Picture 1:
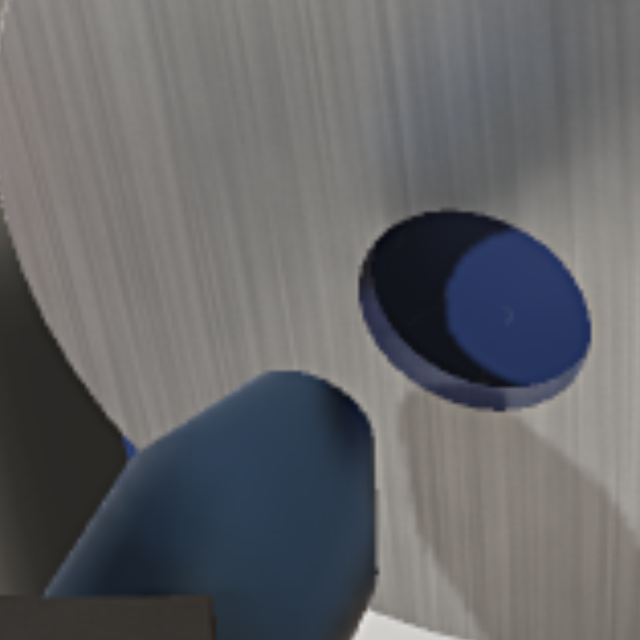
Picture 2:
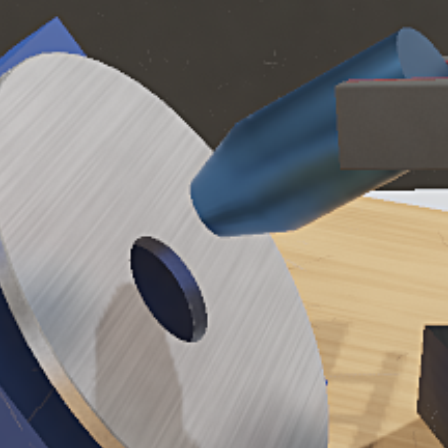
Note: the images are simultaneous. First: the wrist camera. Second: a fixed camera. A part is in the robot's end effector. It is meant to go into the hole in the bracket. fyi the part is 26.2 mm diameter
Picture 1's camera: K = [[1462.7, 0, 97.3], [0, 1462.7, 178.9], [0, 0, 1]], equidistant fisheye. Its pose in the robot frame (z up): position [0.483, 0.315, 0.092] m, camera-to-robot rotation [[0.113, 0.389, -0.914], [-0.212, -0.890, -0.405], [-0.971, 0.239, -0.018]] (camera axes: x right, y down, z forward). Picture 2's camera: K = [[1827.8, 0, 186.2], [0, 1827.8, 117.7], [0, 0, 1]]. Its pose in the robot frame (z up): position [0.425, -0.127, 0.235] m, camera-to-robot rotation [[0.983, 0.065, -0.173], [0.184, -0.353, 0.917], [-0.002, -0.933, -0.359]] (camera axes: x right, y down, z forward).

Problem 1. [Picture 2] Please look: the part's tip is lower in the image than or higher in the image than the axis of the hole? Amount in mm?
higher, 10.6 mm

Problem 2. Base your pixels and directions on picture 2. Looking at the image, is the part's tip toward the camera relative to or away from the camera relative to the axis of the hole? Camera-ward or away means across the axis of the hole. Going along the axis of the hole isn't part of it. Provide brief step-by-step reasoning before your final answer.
Picture 2: tip at (211, 206), hole at (169, 288)
Picture 1: tip at (305, 425), hole at (472, 315)
Let g be the gap along the axis, d the offset away from picture 2's camera, and s the offset downward in picture 2
s ≈ -10.6 mm
In picture 2 it looks 16.9 mm out along the axis: 0.88 g + 0.47 d + 0.01 s = 16.9
In picture 1 it looks 17.4 mm out along the axis: 0.65 g - 0.74 d - 0.17 s = 17.4
Solving: g = 20.8 mm, d = -2.8 mm
Final answer: toward

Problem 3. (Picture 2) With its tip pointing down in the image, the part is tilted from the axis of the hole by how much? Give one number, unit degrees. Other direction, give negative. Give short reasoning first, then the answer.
Tip at (211, 206)
30 mm back along its center line: (322, 145)
If it were straight, that would be at (321, 138)
The difference has a component of 6.6 px down in the image
At about 4.79 px/mm, that's 6.6 / 4.79 = 1.4 mm
Its rear end leans asin(1.4 / 30) = 3° that way, so its tip points up in the image
Final answer: -3
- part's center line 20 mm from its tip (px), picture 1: (227, 571)
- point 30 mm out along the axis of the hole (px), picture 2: (275, 225)
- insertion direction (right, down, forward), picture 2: [-0.76, 0.49, 0.42]
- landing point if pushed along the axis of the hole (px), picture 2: (139, 250)
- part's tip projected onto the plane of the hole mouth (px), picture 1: (378, 306)

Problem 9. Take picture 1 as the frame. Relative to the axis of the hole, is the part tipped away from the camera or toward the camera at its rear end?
away

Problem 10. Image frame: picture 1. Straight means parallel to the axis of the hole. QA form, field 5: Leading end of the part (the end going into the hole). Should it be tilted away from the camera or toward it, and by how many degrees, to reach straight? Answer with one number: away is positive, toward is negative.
2°
